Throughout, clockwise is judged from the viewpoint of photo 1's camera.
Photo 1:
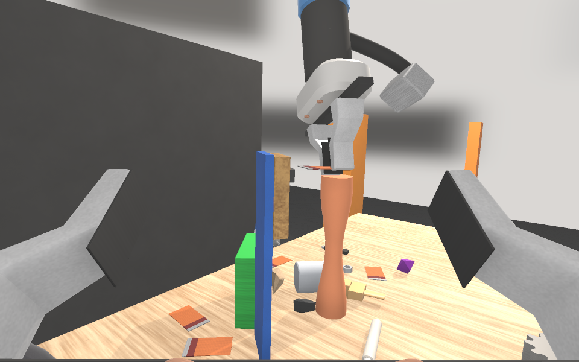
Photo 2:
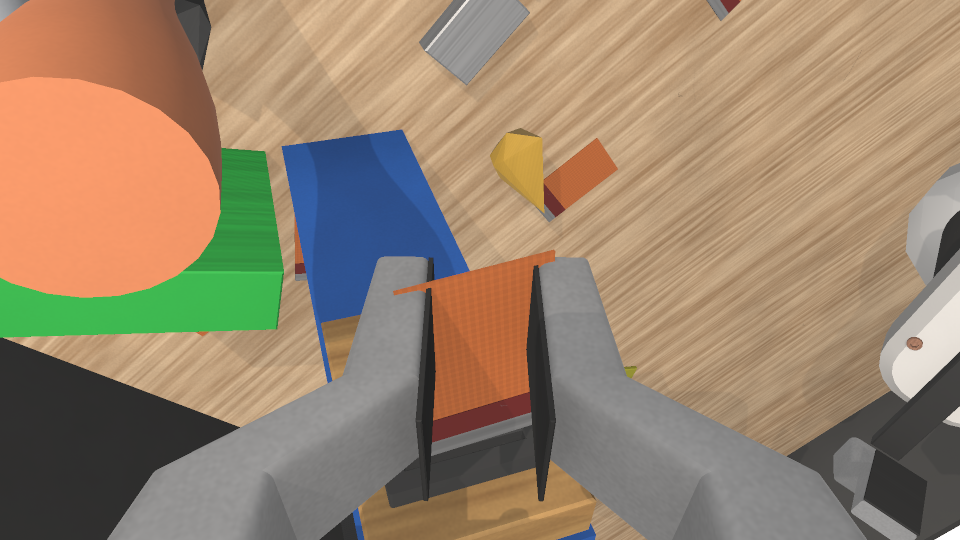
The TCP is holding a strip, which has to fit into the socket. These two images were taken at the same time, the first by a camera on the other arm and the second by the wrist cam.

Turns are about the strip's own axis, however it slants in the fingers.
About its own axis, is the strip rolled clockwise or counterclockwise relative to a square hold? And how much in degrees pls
Clockwise, 18°
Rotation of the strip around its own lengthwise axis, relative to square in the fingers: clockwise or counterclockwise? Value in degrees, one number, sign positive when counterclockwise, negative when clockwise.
-18
